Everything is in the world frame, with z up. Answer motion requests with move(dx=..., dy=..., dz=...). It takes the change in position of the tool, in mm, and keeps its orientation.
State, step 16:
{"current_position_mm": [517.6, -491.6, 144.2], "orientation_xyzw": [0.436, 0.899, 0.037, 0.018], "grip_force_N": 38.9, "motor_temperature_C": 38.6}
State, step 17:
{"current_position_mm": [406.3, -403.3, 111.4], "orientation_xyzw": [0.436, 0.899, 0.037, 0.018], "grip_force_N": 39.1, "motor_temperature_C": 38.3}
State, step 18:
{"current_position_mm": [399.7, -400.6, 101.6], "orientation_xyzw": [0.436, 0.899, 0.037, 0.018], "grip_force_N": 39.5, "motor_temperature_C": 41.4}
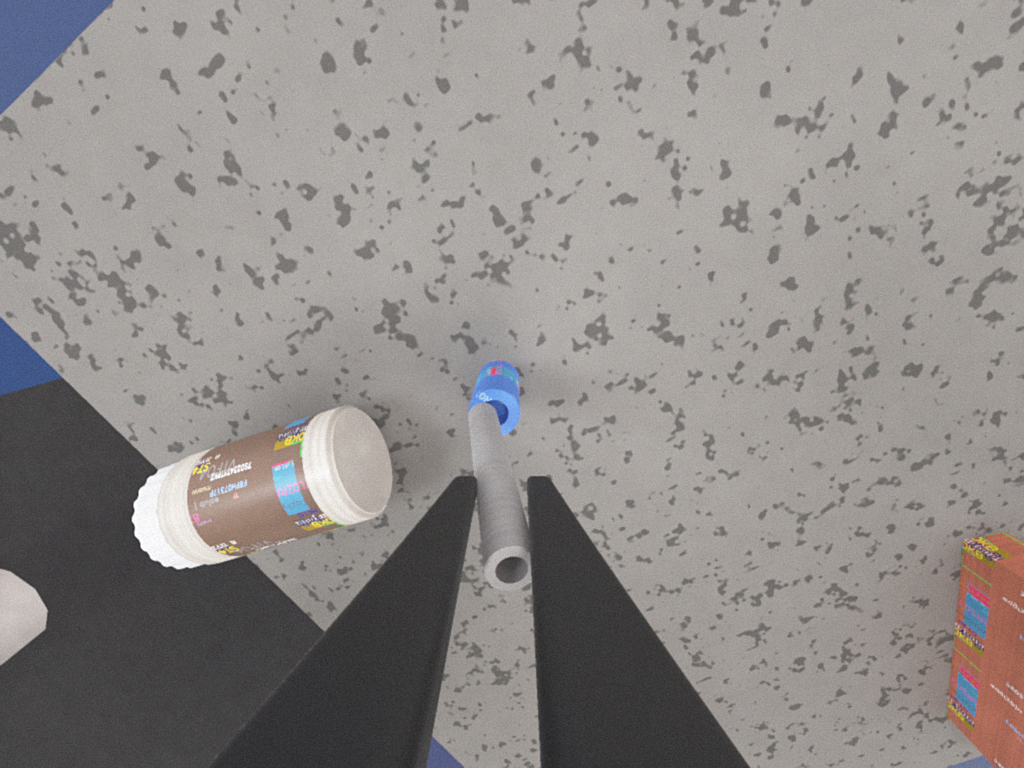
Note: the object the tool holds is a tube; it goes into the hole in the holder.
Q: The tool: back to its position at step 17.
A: move(dx=6.6, dy=-2.7, dz=9.8)
